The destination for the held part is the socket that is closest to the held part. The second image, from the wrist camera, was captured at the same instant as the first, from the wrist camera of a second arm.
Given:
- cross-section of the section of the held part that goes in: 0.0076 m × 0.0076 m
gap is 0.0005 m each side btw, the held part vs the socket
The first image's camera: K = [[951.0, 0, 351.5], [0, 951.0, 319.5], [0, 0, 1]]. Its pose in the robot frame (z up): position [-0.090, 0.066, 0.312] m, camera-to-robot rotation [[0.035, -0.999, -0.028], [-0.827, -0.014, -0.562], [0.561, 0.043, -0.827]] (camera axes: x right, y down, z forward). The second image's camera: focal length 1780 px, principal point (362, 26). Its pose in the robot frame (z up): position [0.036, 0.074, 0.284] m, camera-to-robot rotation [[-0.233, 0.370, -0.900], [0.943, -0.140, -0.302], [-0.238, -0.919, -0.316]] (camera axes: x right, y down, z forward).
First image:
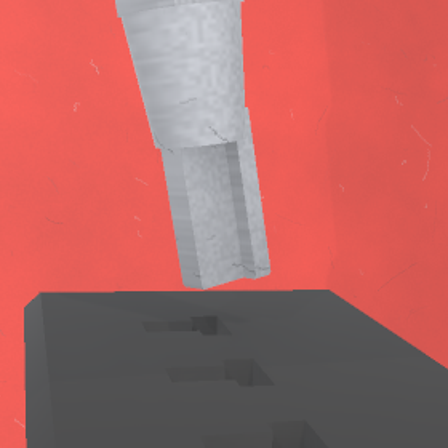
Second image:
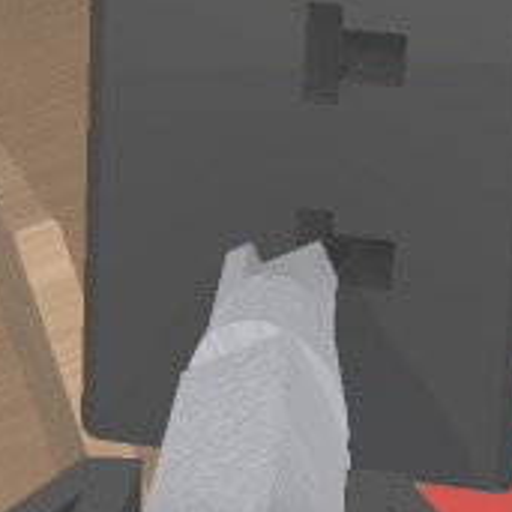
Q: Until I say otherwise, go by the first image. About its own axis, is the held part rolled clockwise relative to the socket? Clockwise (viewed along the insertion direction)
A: No
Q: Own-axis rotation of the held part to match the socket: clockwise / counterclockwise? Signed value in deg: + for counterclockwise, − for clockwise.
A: -25.9
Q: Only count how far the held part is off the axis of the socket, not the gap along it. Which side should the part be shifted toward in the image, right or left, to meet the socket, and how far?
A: Left, 4 mm
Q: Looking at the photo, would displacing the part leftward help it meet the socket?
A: Yes
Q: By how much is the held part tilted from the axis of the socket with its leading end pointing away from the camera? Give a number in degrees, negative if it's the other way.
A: 1.4
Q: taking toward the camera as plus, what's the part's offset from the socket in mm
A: -1 mm
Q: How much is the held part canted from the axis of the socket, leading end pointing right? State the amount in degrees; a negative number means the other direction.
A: 10.0
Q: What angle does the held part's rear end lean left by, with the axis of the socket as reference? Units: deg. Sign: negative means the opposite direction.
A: 10.0
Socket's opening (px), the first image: (184, 325)
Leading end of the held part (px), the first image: (221, 279)
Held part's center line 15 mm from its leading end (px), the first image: (200, 138)
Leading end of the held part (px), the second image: (287, 273)
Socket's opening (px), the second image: (343, 260)
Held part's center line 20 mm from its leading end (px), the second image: (273, 369)
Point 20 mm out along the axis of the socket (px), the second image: (292, 345)
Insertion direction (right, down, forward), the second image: [0.18, -0.19, 0.96]
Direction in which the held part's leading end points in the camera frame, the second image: [0.01, -0.21, 0.98]
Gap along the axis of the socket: 5 mm
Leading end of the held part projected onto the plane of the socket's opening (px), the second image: (300, 255)
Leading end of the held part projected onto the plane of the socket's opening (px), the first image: (220, 325)
